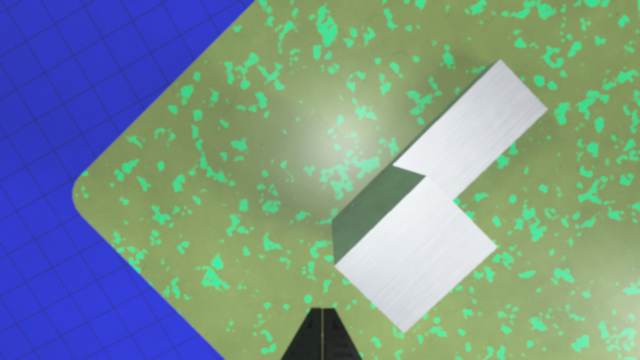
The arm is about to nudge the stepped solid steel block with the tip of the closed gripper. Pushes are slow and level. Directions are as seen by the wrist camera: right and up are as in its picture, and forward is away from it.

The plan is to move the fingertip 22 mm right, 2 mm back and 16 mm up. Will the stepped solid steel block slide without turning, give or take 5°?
Yes

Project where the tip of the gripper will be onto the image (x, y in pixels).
(382, 289)
